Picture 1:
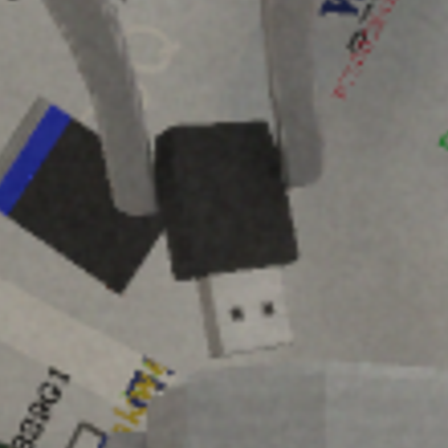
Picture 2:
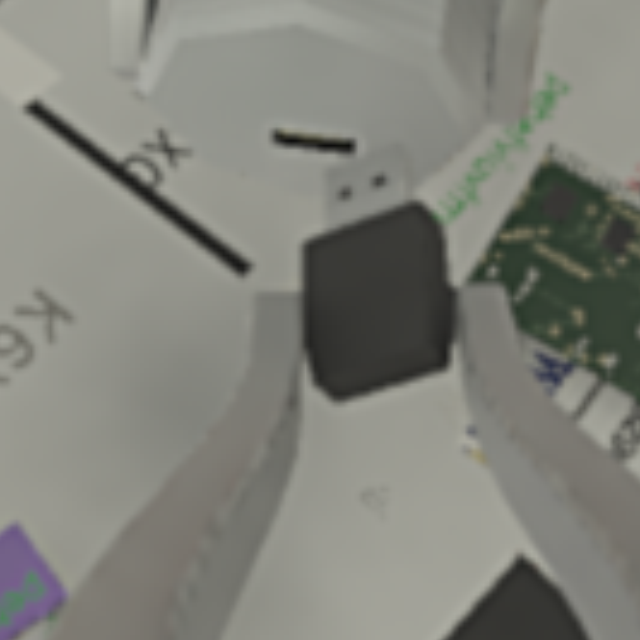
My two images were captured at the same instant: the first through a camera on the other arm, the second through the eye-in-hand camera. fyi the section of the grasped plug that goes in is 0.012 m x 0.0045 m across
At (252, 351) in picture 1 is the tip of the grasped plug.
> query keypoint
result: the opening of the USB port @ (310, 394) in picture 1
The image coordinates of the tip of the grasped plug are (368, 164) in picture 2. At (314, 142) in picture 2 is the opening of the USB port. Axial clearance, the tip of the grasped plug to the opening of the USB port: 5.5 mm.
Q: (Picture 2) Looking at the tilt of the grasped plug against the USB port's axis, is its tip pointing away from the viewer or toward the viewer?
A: away
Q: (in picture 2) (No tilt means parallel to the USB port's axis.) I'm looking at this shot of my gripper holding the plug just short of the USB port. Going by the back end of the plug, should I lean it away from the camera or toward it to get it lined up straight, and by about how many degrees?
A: Away from the camera, 11°
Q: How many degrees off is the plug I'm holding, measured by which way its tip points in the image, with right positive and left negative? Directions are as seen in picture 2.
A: -9°
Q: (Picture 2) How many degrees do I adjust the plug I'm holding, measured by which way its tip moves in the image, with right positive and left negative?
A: 9°
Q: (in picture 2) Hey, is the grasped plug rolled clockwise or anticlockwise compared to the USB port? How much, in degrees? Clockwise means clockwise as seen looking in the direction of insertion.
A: 30° anticlockwise
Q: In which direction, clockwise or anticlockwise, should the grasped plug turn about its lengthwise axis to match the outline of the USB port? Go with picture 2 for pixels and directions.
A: clockwise
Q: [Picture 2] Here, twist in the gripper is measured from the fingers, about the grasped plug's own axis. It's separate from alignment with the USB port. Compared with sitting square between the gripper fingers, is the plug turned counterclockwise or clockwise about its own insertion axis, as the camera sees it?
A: Counterclockwise
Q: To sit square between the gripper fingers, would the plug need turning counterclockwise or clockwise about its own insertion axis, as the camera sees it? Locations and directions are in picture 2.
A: Clockwise
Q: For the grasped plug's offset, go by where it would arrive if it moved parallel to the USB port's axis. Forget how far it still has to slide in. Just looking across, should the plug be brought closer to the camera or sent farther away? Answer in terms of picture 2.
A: farther away
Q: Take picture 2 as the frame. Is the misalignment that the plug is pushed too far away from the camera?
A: No
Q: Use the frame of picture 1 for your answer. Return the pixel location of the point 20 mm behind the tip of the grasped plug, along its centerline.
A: (228, 218)
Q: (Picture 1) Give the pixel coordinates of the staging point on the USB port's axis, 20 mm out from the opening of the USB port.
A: (309, 265)
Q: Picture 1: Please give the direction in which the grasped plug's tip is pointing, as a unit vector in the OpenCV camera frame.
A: [0.18, 0.98, -0.06]
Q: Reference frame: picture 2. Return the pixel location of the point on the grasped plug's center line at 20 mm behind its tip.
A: (375, 283)
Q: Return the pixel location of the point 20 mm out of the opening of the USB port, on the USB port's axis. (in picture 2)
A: (290, 265)
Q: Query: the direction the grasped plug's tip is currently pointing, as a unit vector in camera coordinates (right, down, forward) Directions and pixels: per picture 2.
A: [-0.02, -0.74, 0.67]
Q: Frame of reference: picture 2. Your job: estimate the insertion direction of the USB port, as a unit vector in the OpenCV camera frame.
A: [0.16, -0.84, 0.52]
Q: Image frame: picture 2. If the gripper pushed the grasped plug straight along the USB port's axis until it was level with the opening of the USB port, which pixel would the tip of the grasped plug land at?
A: (374, 130)
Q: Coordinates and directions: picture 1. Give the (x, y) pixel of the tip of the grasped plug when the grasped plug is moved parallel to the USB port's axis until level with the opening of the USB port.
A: (252, 388)
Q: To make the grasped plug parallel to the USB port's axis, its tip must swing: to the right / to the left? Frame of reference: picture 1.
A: left
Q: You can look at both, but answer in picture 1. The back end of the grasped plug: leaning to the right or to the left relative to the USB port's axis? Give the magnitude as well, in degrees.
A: 10° left
